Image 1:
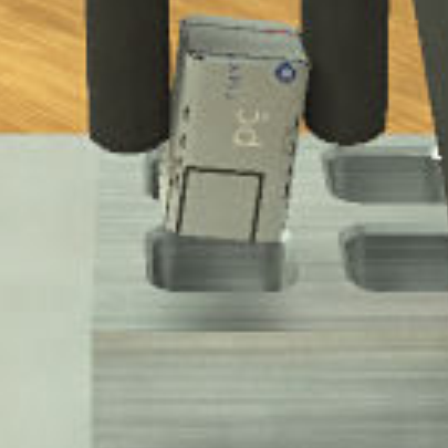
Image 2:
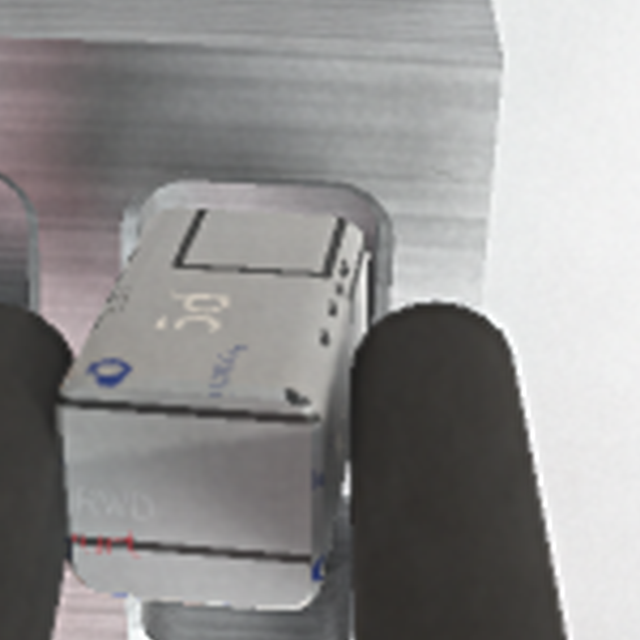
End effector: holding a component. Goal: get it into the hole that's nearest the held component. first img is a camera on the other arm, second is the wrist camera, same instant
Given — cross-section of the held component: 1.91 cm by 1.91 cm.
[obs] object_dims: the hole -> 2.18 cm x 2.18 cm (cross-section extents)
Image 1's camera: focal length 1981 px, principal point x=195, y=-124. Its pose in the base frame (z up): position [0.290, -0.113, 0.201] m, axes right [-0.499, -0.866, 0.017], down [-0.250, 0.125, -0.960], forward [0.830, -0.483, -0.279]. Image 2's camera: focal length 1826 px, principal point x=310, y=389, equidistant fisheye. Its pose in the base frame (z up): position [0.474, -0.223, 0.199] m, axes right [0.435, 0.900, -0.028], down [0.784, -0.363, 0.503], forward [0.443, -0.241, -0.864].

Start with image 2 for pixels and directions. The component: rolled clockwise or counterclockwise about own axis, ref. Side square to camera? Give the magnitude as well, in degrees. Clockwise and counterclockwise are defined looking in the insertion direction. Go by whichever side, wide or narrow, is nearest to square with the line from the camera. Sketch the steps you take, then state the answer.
Across its tip, its midline runs from x=154, y=304 to x=360, y=317
Square to the camera, that would run from x=157, y=275 to x=354, y=346
So it's rolled about 18° counterclockwise
So: Counterclockwise, 18°

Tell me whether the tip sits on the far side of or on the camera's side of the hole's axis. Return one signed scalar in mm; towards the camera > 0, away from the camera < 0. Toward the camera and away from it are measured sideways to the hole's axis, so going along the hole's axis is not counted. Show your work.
Image 2: tip at x=256, y=311, hole at x=255, y=300
Image 1: tip at x=219, y=212, hole at x=220, y=256
Let g be the gap along the axis, d the offset away from image 2's camera, and s the offset to the right in image 2
s ≈ 0.2 mm
In image 2 it looks 0.9 mm out along the axis: 0.46 g + 0.89 d = 0.9
In image 1 it looks 6.8 mm out along the axis: 0.89 g + 0.45 d + 0.01 s = 6.8
Solving: g = 9.6 mm, d = -4.0 mm
So: 4.0

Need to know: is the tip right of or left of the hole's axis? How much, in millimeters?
Right, 0.2 mm

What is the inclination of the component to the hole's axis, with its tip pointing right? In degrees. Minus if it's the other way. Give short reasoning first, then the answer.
Tip at x=256, y=311
20 mm back along its center line: x=213, y=430
If it were straight, that would be at x=242, y=434
The difference has a component of 29.0 px left
At about 13.23 px/mm, that's 29.0 / 13.23 = 2.2 mm
Its rear end leans asin(2.2 / 20) = 6° that way, so its tip points right
So: 6
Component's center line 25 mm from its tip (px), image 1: x=240, y=67
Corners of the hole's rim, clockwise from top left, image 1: x=152, y=226, x=282, y=226, x=292, y=288, x=154, y=288
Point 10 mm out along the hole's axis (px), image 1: x=221, y=200
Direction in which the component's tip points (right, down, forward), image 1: [-0.13, 0.95, 0.28]
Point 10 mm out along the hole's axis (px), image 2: x=249, y=353
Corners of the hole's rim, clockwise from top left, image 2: x=135, y=185, x=382, y=196, x=368, y=409, x=136, y=397
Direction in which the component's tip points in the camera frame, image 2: [0.14, -0.49, 0.86]
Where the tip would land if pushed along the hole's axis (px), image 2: x=262, y=260
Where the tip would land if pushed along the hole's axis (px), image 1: x=218, y=268

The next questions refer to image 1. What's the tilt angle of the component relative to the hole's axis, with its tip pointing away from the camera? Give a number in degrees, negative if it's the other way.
0

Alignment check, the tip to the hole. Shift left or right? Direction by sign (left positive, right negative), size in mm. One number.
-0.3
